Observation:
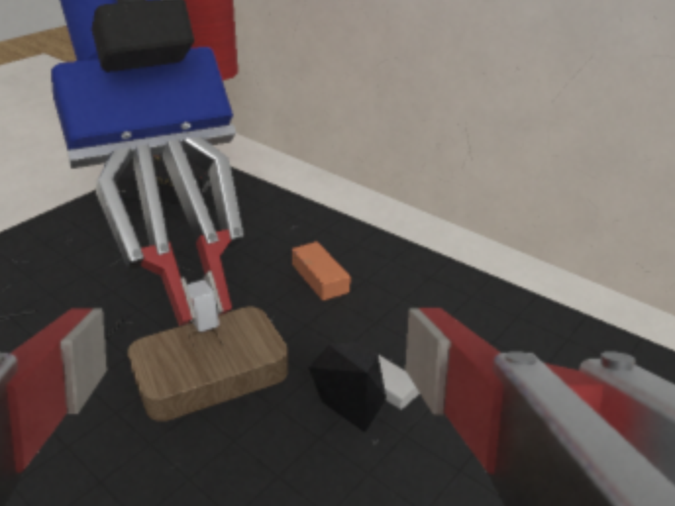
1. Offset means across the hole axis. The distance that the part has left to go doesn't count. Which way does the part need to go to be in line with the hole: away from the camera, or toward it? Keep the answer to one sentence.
It needs to go away from the camera.
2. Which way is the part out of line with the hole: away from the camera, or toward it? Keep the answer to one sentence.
It is out of line toward the camera.
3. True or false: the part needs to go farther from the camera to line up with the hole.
True
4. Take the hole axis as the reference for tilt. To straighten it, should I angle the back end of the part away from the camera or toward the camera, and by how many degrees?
Toward the camera, 10 degrees
